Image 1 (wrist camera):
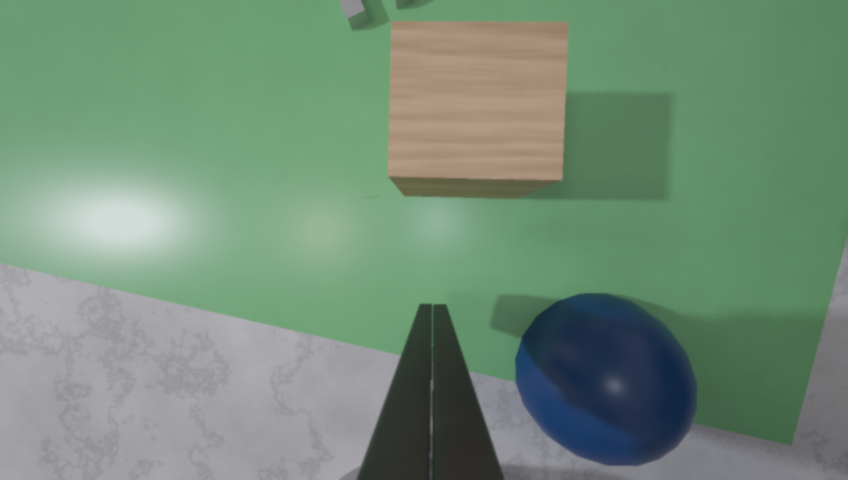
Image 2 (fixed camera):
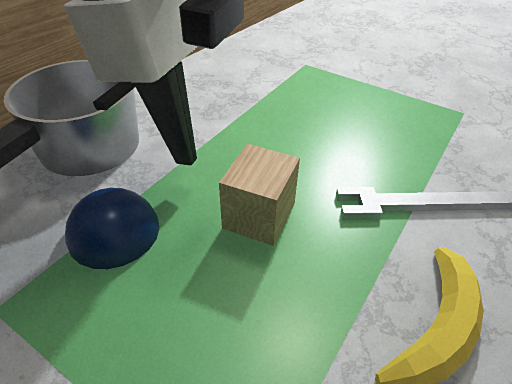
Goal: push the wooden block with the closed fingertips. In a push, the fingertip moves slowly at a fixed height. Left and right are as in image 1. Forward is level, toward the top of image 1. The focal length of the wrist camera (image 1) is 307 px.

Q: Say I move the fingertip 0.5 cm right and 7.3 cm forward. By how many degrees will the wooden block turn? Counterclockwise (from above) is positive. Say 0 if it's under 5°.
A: -13

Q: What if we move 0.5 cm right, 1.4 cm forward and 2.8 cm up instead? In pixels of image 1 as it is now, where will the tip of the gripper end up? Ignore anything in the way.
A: [450, 303]
